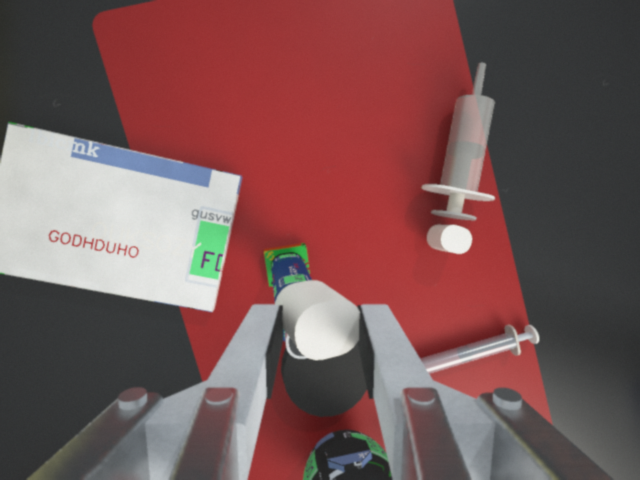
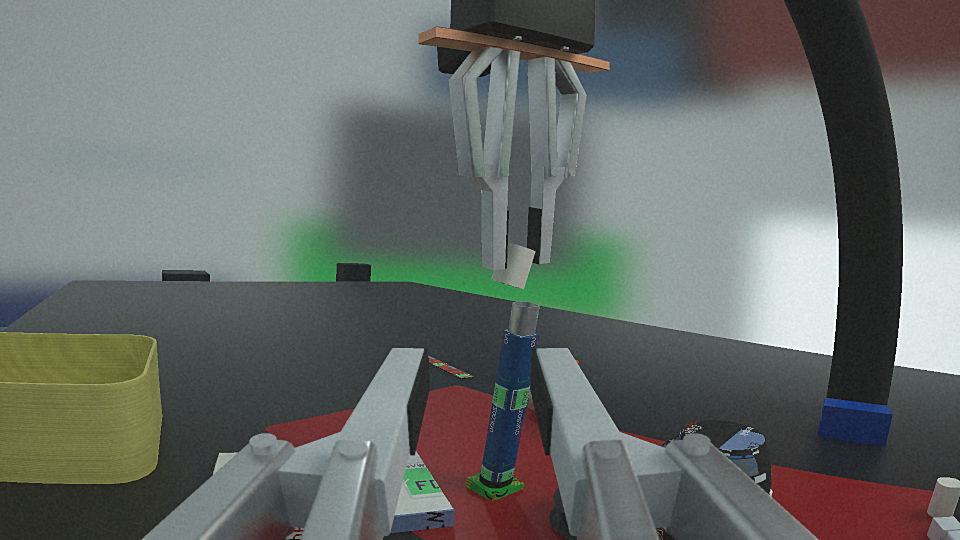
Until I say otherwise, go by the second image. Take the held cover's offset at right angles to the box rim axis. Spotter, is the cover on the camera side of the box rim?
No

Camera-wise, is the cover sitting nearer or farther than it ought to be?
farther

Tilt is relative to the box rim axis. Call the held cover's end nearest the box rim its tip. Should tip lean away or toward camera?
away

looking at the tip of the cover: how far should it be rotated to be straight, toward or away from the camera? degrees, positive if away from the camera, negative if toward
+8.7°

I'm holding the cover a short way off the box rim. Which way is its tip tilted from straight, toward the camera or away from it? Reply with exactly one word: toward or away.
toward

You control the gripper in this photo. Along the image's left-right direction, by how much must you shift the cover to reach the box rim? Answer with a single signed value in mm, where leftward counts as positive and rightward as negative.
-12.3 mm

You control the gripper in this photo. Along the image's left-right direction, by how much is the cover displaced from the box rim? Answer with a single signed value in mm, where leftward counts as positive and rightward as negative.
+12.3 mm

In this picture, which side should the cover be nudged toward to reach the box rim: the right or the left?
It should be nudged toward the right.

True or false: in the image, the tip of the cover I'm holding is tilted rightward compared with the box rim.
False

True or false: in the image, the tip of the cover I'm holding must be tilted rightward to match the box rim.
True
